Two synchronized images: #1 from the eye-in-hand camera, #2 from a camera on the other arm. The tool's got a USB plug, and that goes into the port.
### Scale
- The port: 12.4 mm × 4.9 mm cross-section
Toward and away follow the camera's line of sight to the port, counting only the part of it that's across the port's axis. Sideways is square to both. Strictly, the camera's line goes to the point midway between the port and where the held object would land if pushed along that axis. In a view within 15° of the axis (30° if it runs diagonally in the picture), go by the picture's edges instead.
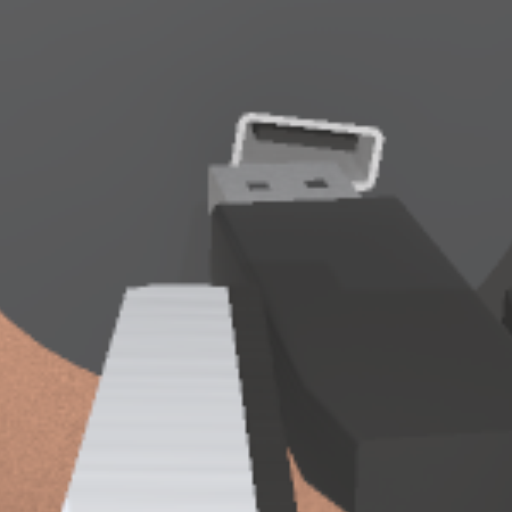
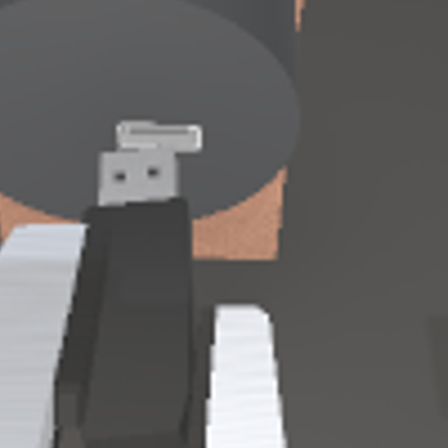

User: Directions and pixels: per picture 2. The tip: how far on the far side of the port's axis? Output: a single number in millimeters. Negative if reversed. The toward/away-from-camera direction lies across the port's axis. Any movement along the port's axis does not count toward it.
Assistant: 3.1
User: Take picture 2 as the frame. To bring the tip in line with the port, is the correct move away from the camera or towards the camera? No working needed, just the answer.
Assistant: towards
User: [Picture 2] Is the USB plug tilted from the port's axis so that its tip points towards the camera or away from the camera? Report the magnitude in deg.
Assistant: away, 5 deg
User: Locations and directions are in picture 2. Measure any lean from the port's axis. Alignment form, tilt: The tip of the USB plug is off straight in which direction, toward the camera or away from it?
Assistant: The tip is off straight by 5° away from the camera.
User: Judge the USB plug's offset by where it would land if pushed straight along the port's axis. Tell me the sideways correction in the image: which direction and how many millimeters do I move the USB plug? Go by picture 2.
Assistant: Right, 3.0 mm
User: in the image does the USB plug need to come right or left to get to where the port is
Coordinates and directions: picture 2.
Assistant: right
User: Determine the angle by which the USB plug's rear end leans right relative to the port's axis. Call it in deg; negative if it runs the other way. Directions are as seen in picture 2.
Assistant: 4
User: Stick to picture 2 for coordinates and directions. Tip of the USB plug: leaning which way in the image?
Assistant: Left
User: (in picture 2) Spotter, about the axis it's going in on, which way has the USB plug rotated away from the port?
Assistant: Counterclockwise
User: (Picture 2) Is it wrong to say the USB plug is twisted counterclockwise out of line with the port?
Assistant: No
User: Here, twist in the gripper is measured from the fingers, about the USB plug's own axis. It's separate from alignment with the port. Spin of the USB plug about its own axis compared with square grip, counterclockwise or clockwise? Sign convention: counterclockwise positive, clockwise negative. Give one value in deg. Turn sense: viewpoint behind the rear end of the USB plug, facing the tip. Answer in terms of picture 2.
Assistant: 0
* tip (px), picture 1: [271, 185]
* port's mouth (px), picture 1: [307, 152]
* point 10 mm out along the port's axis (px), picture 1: [327, 198]
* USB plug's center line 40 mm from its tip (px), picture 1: [408, 401]
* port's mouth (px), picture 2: [159, 136]
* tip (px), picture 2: [139, 157]
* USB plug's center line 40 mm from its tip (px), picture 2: [135, 380]
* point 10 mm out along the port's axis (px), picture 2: [155, 186]
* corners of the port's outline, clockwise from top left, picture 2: [121, 126], [196, 128], [196, 147], [122, 144]
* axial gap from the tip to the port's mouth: 2.1 mm
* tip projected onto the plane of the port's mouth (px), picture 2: [140, 146]
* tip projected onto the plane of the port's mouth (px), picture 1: [268, 176]
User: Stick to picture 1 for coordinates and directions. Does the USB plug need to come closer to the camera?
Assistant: Yes.
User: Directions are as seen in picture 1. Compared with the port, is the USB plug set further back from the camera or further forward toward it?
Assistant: Further back
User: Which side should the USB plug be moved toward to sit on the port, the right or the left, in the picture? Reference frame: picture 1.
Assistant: right
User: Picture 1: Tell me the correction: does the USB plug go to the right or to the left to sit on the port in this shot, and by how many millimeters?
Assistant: To the right, 4.2 millimeters
